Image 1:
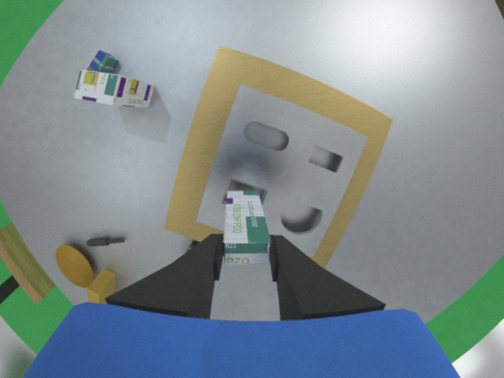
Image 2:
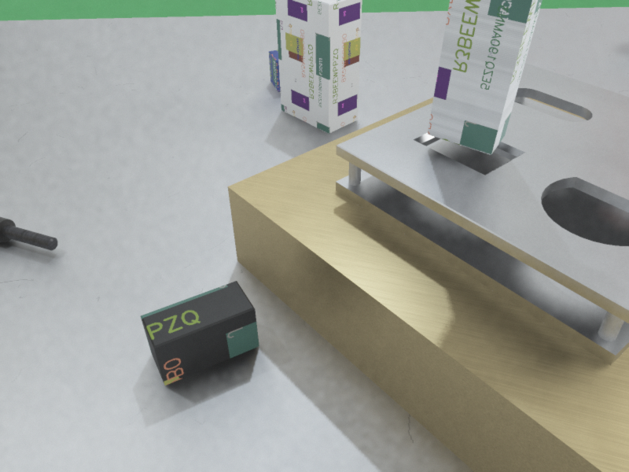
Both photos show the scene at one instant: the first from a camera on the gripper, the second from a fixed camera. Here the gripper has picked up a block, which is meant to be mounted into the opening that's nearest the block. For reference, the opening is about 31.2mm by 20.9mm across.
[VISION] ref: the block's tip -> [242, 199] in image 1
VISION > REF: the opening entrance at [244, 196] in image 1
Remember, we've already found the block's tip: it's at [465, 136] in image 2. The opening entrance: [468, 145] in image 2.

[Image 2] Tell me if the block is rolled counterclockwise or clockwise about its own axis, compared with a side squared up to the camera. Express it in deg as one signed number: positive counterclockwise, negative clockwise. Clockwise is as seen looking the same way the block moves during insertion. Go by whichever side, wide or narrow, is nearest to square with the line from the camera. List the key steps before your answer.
Across its tip, its midline runs from [436, 127] to [496, 145]
Square to the camera, that would run from [434, 130] to [497, 141]
So it's rolled about 14° clockwise
Answer: -14
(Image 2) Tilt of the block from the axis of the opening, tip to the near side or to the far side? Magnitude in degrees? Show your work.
If it were straight, the block would be seen about 62° from end-on
It's seen about 59° from end-on
Its back end leans 62 - 59 = 3° to the near side, so its tip points to the far side
Answer: Far side, 3°
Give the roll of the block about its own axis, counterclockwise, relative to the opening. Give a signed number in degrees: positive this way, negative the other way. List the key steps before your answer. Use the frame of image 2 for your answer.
Across its tip, its midline runs from [436, 127] to [496, 145]
Matched to the opening, that would run from [441, 123] to [491, 150]
So it's rolled about 18° counterclockwise
Answer: 18
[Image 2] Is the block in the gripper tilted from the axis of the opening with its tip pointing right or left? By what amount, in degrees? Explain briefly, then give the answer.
Tip at [465, 136]
50 mm back along its center line: [494, 6]
If it were straight, that would be at [488, 2]
The difference has a component of 6.8 px right
At about 3.13 px/mm, that's 6.8 / 3.13 = 2.2 mm
Its back end leans asin(2.2 / 50) = 3° that way, so its tip points left
Answer: Left, 3°
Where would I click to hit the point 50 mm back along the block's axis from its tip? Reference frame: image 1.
[244, 227]
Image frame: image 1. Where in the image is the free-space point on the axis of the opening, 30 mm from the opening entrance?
[243, 209]
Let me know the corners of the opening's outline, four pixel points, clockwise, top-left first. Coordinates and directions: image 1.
[231, 180], [265, 191], [256, 212], [223, 201]
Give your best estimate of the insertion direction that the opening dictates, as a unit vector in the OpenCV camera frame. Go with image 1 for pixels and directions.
[-0.01, -0.29, 0.96]
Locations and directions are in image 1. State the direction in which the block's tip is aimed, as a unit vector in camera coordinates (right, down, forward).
[-0.07, -0.33, 0.94]
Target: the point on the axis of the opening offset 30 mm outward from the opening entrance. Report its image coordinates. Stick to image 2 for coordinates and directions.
[481, 72]
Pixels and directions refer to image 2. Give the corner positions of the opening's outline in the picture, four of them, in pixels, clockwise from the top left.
[420, 139], [453, 123], [518, 152], [484, 171]
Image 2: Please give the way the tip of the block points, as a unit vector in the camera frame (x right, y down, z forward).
[-0.01, 0.74, 0.68]
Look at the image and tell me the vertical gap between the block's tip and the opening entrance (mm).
4.1 mm
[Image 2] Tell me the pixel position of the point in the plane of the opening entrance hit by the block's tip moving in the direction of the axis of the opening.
[464, 145]
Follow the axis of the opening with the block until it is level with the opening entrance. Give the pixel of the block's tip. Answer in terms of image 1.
[242, 197]
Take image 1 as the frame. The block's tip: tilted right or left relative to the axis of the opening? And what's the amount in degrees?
Left, 3°
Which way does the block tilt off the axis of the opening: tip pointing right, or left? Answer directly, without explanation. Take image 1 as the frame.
Left
